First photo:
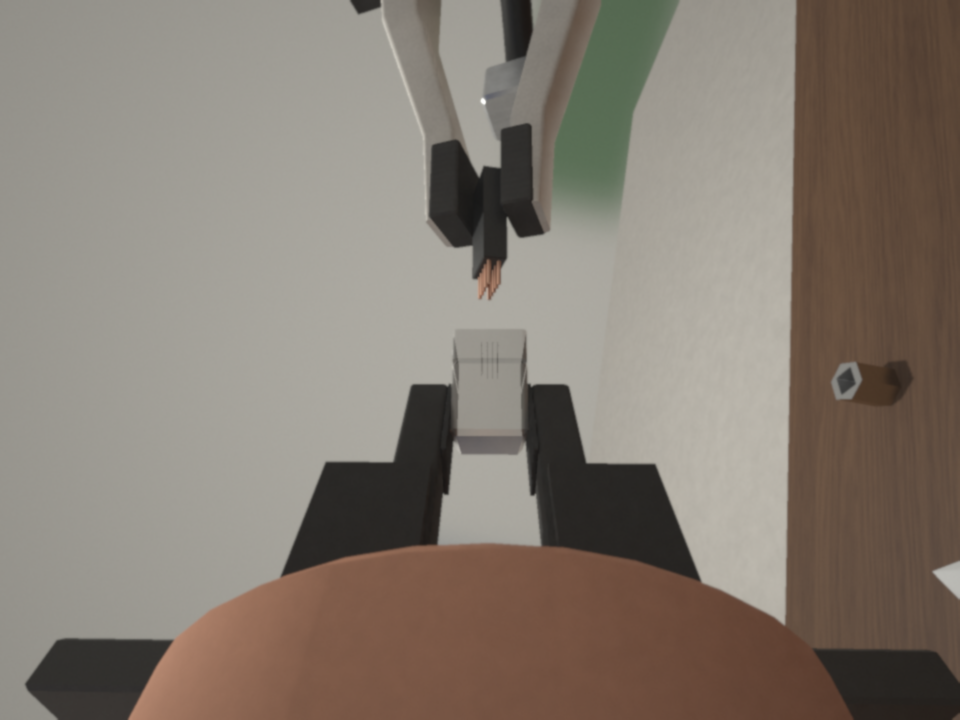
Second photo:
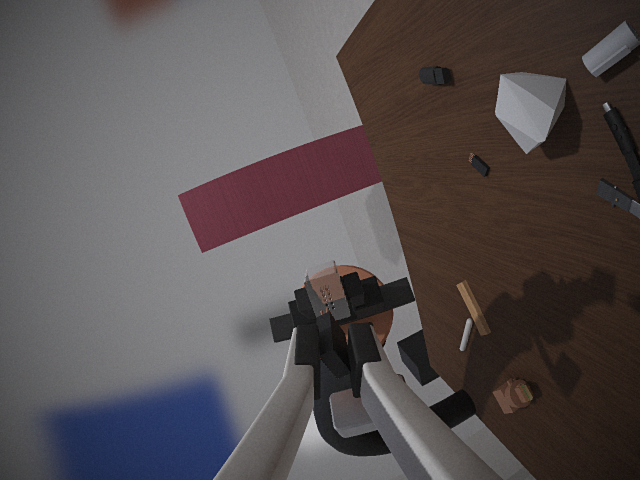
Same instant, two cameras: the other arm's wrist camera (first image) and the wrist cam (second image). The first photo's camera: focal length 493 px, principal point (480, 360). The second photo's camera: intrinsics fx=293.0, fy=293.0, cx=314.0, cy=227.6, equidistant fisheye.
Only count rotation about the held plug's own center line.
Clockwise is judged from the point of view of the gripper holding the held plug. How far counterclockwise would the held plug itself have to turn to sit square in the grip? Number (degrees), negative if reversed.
-31

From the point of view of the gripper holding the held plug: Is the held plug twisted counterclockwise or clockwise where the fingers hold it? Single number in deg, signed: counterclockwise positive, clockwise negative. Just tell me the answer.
31

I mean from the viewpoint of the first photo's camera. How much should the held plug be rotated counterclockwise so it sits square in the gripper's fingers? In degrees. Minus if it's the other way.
31
